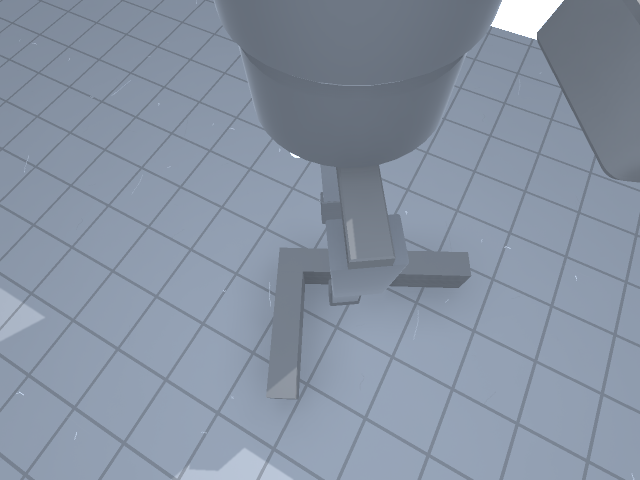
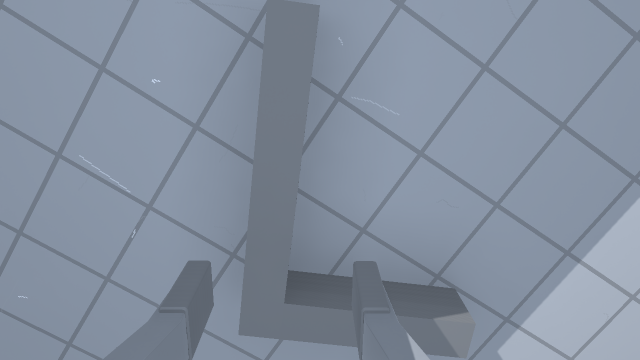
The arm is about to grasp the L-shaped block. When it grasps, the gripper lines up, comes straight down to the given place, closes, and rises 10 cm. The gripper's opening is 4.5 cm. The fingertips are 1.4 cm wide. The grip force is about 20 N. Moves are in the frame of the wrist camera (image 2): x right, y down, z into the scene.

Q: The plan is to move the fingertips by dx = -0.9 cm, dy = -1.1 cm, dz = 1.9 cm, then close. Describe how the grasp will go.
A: The fingers miss it, and close on air.
